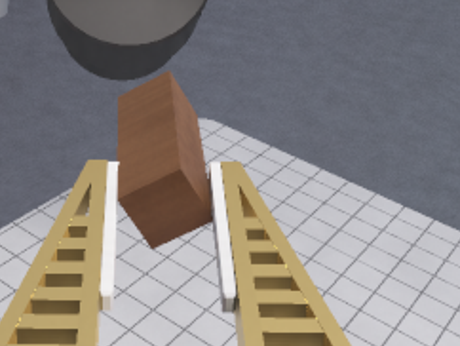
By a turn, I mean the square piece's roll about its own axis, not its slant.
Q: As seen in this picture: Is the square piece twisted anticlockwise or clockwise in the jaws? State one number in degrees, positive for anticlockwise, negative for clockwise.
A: 30
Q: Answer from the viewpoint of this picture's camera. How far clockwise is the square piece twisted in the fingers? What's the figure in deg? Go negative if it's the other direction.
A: -30
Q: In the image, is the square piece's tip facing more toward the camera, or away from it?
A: away
